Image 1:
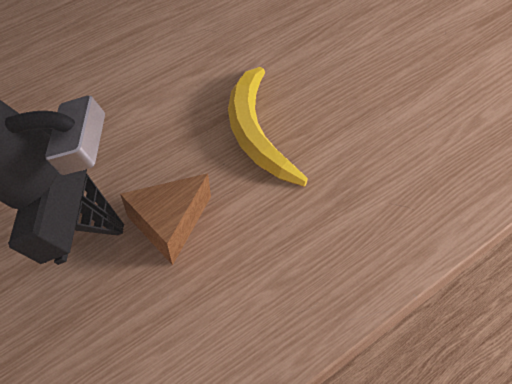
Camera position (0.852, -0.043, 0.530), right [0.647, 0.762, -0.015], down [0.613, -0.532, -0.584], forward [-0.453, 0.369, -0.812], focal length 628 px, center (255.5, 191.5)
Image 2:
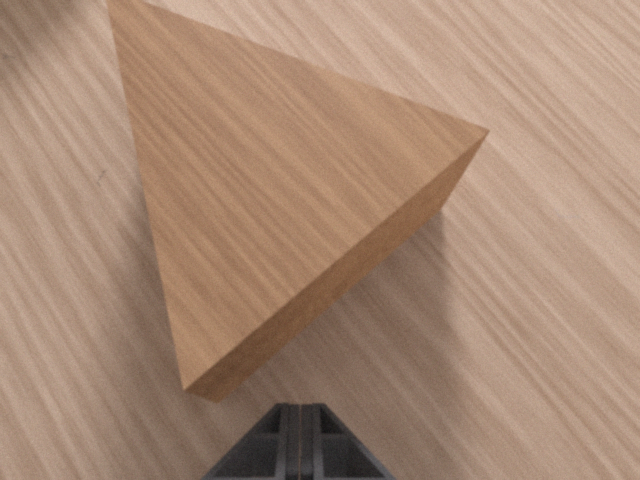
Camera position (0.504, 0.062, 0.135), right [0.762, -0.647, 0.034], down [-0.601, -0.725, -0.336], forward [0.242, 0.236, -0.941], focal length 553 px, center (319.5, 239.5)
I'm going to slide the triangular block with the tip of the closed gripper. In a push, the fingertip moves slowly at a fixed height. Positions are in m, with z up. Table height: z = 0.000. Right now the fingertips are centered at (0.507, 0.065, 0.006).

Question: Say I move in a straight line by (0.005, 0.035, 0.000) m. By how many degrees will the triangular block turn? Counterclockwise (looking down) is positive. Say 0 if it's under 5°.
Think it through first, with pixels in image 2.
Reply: The push goes from (300, 417) to (222, 287).
In image 2, it goes mostly up.
The center of mass is at (265, 194). Projected to the push's height, it's at (268, 217).
The push's line passes left of the center of mass.
Pushing up, left of the center of mass, turns it clockwise.
Answer: -26

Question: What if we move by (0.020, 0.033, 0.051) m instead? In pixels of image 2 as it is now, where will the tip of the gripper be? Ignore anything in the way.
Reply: (261, 152)
